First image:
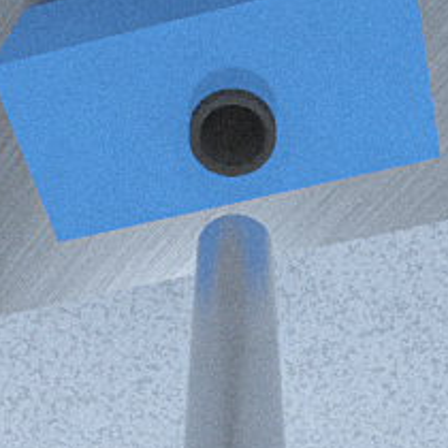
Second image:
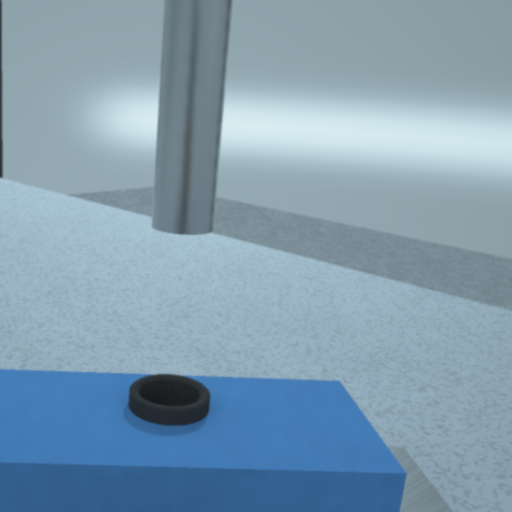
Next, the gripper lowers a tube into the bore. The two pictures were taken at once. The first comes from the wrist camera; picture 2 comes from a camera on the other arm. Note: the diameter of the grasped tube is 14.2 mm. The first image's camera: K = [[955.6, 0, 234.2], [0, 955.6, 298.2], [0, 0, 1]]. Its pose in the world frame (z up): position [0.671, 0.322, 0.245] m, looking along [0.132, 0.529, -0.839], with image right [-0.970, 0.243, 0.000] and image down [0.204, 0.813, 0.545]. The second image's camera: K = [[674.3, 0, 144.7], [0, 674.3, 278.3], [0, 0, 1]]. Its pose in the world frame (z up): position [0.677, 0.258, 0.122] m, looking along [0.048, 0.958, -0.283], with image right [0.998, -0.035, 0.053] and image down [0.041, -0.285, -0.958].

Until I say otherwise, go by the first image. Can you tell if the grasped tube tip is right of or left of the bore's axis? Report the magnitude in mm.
right, 0.5 mm

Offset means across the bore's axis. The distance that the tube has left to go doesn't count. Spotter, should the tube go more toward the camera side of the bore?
Yes

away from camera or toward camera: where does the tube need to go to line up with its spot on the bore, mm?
toward camera, 5.6 mm
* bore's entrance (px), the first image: [232, 137]
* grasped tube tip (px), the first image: [234, 247]
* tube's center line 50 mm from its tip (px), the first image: [234, 422]
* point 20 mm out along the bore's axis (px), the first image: [232, 178]
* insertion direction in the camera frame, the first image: [0.00, -0.54, 0.84]
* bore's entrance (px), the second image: [169, 390]
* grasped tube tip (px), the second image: [182, 227]
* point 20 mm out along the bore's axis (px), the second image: [175, 310]
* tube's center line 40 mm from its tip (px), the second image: [195, 42]
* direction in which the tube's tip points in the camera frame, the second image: [-0.05, 0.96, 0.28]
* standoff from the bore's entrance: 38.1 mm
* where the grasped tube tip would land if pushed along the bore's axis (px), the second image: [171, 380]
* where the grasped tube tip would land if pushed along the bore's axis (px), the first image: [234, 161]
